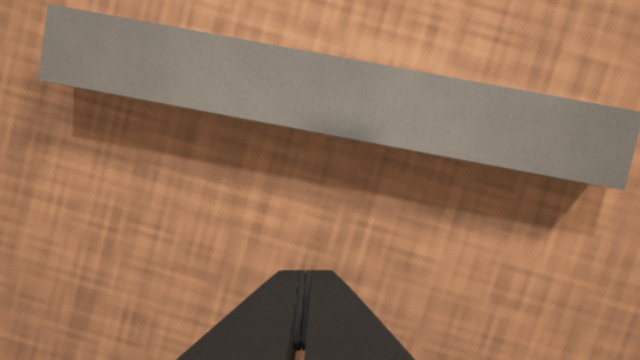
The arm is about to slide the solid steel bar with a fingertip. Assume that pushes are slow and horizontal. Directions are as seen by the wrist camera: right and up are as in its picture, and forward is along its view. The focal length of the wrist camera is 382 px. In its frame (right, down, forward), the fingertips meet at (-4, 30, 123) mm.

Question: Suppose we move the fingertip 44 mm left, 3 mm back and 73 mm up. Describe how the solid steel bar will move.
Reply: It slides, and turns clockwise by about 10° (seen from above).

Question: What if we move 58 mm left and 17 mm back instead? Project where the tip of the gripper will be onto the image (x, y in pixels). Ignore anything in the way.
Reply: (94, 288)

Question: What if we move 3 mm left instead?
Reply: (298, 273)

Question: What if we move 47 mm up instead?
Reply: (306, 128)

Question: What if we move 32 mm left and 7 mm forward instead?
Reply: (212, 268)
